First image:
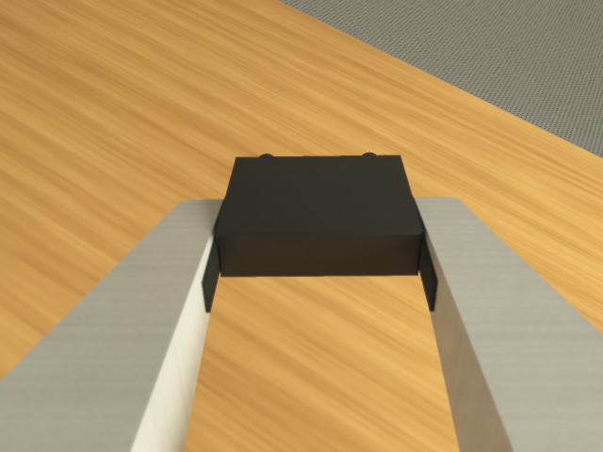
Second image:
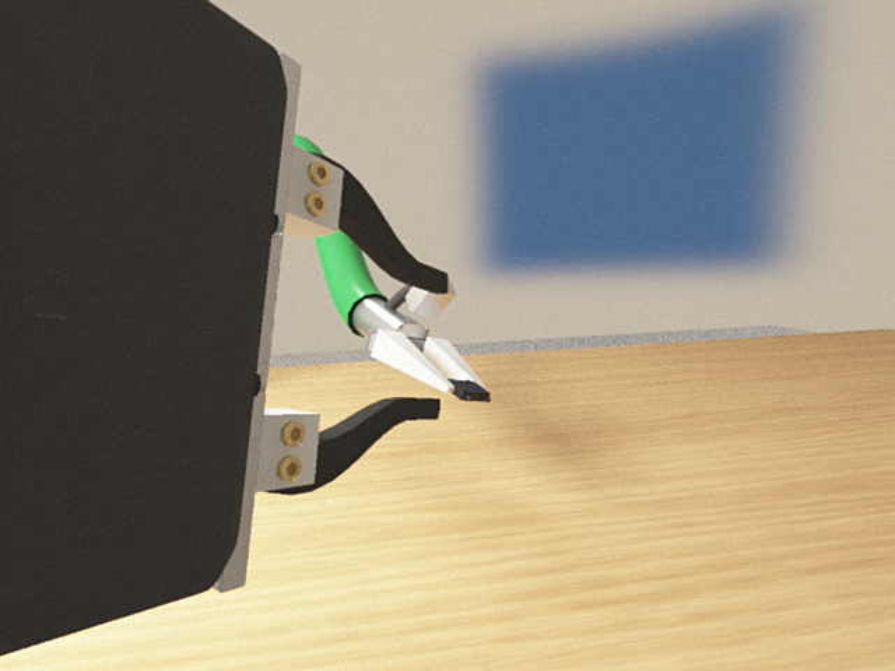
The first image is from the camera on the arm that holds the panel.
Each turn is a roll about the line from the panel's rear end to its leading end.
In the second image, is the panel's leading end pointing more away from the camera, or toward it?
Toward
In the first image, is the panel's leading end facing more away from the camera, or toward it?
Away
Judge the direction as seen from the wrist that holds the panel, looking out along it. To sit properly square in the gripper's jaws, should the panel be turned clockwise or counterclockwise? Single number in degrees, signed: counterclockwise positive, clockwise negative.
0
